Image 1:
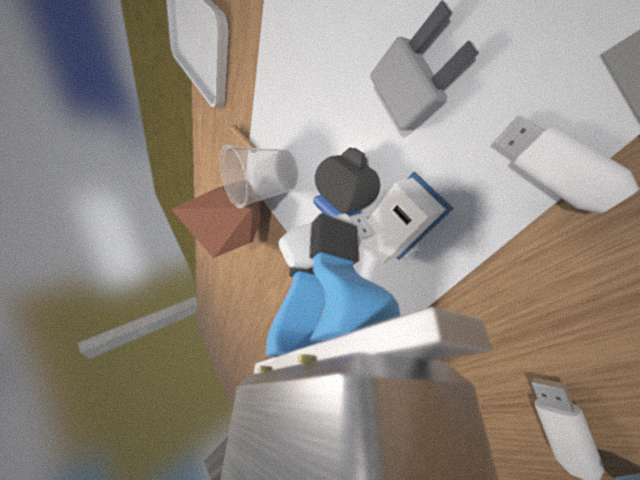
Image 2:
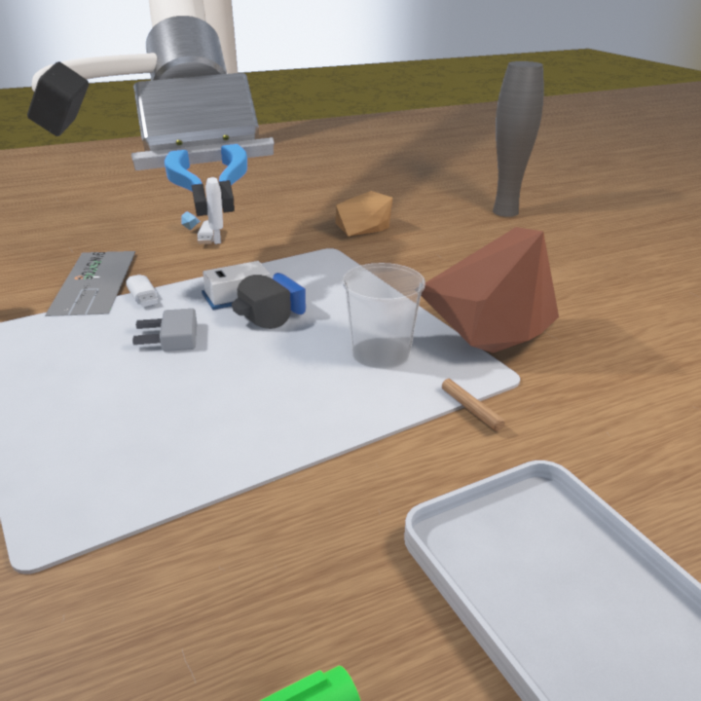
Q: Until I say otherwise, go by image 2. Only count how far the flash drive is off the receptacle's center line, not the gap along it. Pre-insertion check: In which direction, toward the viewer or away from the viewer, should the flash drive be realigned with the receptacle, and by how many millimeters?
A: Away from the viewer, 1.5 mm

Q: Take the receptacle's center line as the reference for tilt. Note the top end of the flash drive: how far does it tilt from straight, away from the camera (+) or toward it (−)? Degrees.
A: -2°

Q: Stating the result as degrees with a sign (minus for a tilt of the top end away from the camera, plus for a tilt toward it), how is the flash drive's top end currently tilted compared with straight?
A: +2°

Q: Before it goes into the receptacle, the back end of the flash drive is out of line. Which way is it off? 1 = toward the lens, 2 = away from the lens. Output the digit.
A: 1

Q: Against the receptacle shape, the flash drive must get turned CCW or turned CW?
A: CCW

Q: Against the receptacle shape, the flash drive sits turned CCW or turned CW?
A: CW

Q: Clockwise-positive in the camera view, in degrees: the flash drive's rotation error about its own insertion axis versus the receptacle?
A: 11°
